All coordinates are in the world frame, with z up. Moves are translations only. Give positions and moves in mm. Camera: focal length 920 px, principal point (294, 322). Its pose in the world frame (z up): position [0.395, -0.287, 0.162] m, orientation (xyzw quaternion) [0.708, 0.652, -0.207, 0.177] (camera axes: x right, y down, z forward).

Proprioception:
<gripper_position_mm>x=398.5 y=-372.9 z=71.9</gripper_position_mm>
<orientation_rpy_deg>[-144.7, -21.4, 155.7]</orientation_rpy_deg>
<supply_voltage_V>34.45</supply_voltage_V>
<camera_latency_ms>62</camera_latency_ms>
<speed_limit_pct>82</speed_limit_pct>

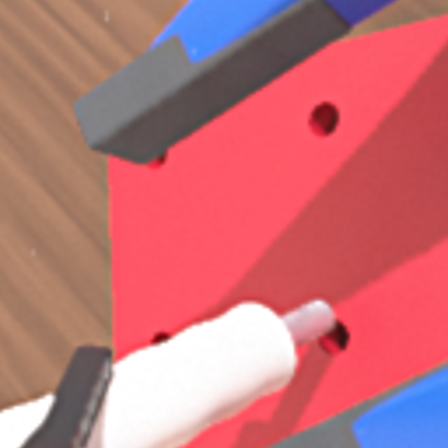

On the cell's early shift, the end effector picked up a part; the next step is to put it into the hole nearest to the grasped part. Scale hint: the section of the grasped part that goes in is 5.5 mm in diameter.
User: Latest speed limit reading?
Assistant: 82%
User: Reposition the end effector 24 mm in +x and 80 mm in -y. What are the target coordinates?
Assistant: x=422.5 y=-452.9 z=71.9
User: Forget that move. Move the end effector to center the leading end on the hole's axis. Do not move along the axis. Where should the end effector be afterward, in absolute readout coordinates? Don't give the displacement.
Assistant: x=401.8 y=-374.5 z=71.9
